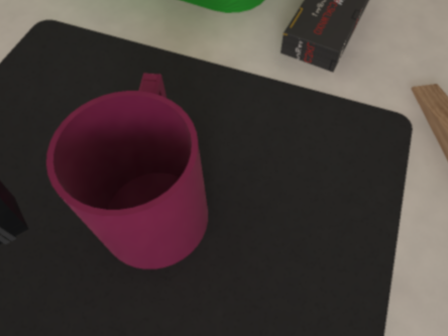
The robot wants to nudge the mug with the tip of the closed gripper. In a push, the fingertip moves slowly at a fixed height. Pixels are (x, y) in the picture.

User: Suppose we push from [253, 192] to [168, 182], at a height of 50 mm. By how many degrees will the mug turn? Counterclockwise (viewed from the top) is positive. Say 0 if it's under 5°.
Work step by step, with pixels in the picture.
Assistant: In the picture, it goes mostly left.
The center of mass is at [146, 185]. Projected to the push's height, it's at [144, 180].
The push's line passes through the center of mass.
Pushing left, through the center of mass, slides it with almost no turn.
Answer: 0
